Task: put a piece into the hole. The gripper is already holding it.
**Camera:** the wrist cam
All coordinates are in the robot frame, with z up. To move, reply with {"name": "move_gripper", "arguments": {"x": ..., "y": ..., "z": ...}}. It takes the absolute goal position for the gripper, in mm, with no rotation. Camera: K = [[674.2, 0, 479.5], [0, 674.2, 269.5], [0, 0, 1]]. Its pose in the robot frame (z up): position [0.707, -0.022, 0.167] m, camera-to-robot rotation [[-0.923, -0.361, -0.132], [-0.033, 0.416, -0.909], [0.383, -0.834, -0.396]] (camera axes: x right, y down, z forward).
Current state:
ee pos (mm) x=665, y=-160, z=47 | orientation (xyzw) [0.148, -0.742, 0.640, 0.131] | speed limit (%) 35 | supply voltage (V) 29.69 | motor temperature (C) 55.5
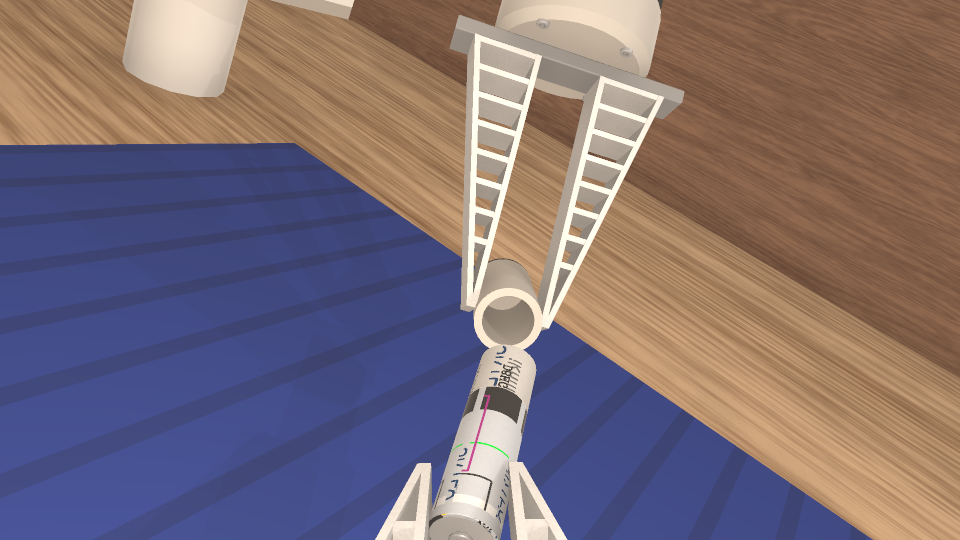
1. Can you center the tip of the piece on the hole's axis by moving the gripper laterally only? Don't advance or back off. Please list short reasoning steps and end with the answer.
Now at x=665, y=-160, z=47
Move by x=1, y=-1, z=6
x: 665 + 1 = 666
y: -160 - 1 = -161
z: 47 + 6 = 53
Answer: {"name": "move_gripper", "arguments": {"x": 666, "y": -161, "z": 53}}

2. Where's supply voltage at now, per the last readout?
29.69 V
